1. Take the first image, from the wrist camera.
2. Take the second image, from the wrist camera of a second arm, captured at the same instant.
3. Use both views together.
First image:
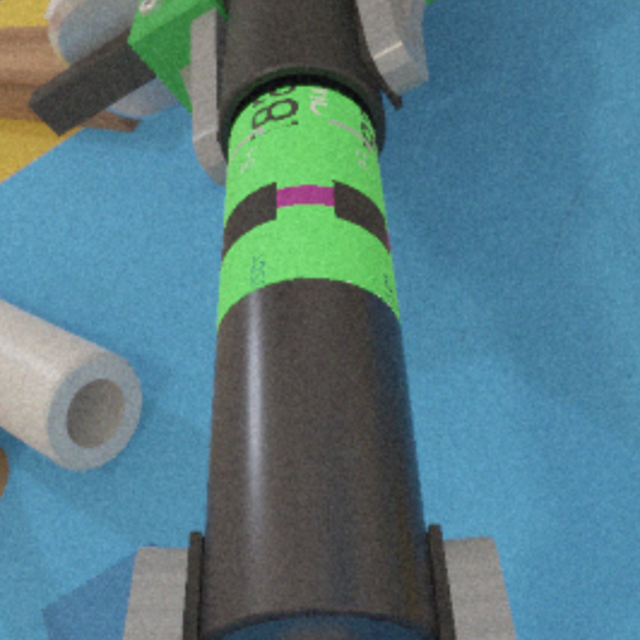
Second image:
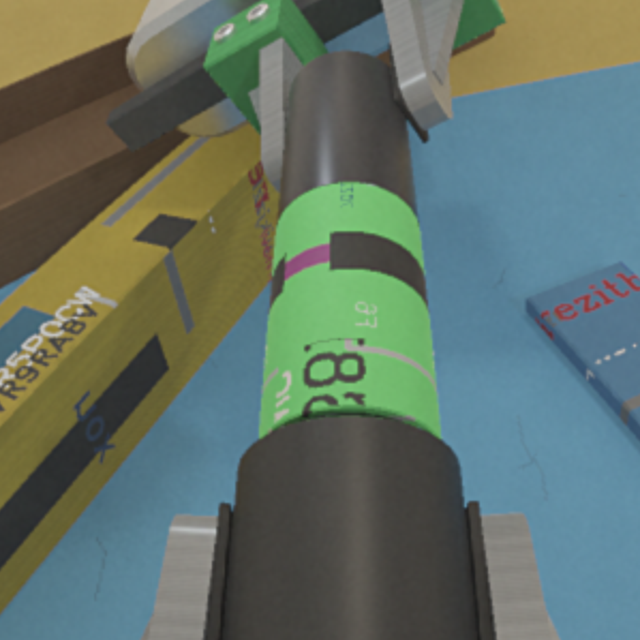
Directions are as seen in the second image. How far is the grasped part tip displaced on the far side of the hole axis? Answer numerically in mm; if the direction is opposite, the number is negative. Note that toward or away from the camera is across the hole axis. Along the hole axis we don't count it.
0.2
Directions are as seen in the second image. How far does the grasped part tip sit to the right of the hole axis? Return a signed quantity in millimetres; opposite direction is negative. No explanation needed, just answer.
0.1
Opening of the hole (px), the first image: [302, 135]
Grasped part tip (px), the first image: [302, 145]
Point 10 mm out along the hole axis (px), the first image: [303, 185]
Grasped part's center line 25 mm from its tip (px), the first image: [307, 288]
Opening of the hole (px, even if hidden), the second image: [349, 475]
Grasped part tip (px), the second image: [350, 460]
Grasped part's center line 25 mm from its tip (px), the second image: [348, 280]
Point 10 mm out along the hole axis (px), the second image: [348, 393]
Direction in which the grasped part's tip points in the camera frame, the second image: [0.00, 0.64, -0.77]
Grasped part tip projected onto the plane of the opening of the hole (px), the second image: [350, 476]
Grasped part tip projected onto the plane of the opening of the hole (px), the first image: [302, 137]
